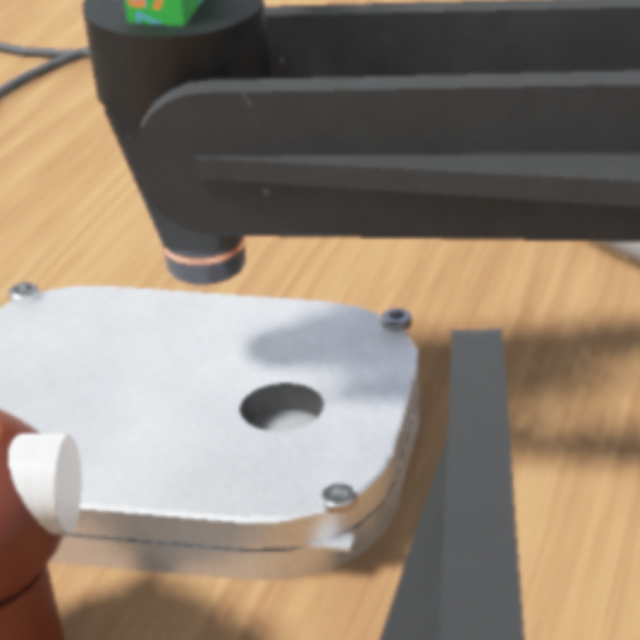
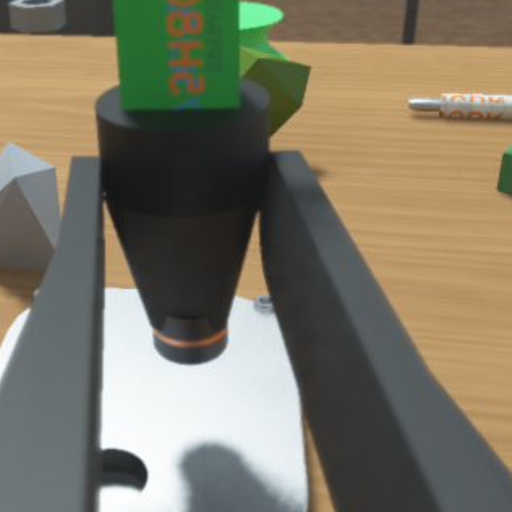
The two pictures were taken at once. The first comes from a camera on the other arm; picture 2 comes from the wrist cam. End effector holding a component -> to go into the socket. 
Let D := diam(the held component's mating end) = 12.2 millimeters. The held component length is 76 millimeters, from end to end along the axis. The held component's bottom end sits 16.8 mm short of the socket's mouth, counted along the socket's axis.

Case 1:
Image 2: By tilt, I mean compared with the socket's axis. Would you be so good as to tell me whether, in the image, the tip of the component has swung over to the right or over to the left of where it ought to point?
It has swung 2° over to the right.
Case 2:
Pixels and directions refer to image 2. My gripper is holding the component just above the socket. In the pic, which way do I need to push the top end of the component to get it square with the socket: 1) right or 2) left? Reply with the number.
1
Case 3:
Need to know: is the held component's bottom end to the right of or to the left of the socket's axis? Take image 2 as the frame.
Right
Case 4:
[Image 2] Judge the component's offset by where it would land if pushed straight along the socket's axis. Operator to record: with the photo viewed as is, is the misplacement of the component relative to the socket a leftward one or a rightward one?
Rightward
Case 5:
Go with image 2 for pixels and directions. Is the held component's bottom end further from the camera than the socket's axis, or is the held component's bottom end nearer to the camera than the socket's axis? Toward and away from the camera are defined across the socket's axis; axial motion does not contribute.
Further
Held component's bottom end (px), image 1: (206, 264)
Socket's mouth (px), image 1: (281, 406)
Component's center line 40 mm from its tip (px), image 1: (175, 14)
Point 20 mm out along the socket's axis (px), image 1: (271, 294)
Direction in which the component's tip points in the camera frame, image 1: [-0.01, 0.79, 0.62]
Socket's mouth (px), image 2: (108, 475)
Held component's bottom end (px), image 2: (190, 343)
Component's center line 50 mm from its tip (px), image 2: (179, 42)
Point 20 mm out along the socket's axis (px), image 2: (102, 375)
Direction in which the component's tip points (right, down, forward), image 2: [0.06, 0.89, 0.45]
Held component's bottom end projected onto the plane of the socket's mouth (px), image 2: (190, 423)
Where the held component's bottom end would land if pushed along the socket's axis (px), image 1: (218, 355)
